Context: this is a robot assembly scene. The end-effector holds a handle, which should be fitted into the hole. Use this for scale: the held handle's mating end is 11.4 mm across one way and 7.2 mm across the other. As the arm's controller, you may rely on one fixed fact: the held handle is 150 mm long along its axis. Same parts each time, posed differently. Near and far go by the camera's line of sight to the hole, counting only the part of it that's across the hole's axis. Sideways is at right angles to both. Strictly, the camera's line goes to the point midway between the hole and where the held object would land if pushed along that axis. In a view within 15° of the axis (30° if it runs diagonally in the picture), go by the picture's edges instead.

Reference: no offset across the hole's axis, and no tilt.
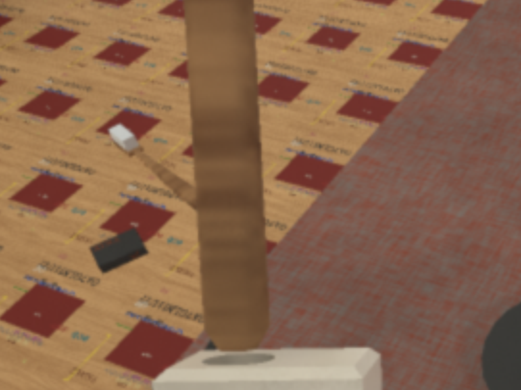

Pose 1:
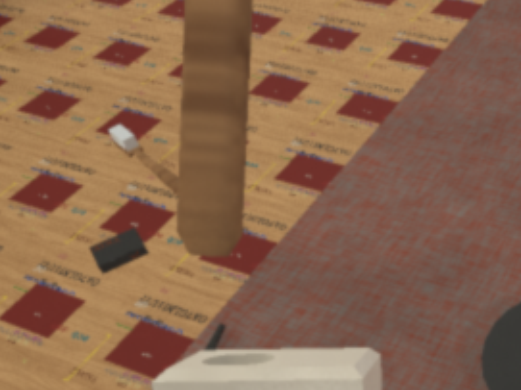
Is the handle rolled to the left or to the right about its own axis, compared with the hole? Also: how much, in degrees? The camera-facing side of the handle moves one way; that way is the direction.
0 degrees
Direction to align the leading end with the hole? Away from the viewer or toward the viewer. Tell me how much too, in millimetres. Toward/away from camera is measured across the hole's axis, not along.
toward, 5.4 mm
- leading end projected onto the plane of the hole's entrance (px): [214, 355]

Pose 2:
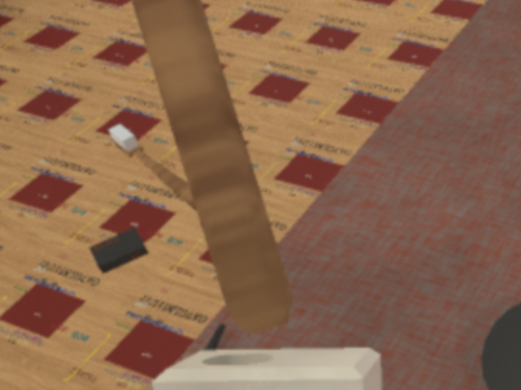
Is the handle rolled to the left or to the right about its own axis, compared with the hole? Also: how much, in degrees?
right, 2 degrees
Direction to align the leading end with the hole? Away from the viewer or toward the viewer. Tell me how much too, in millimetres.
away, 2.5 mm
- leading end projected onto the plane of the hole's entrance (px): [269, 359]
